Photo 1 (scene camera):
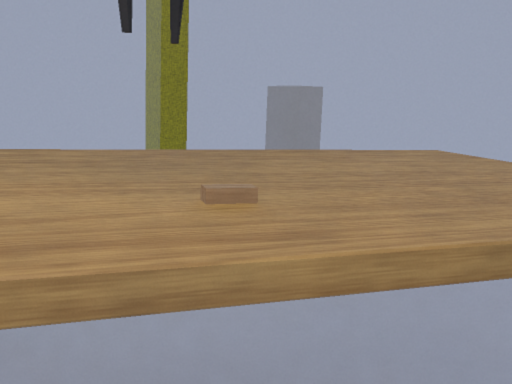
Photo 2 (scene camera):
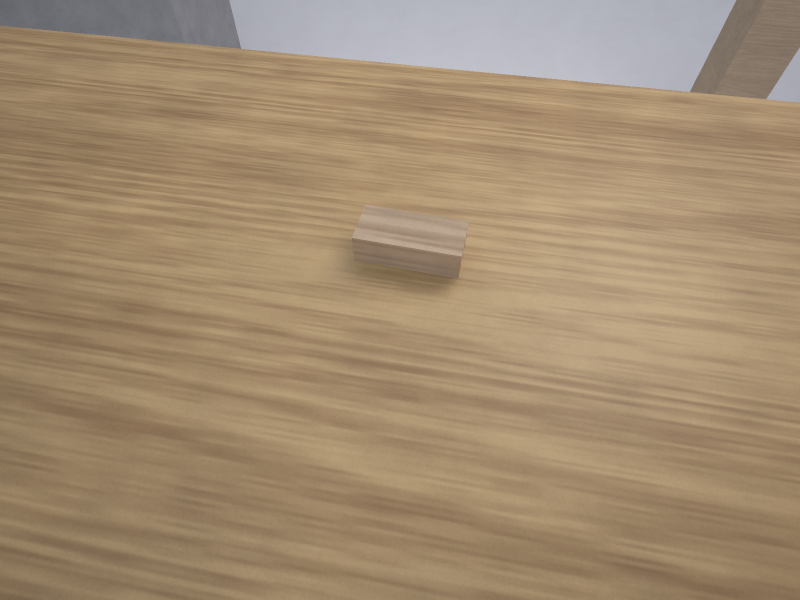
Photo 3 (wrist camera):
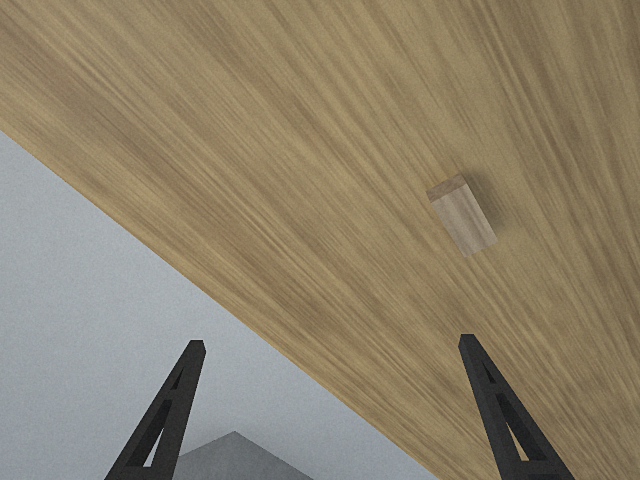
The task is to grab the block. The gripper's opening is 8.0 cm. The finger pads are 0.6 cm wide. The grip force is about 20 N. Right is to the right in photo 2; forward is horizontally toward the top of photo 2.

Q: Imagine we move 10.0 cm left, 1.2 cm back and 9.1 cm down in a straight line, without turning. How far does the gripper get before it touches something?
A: All the way
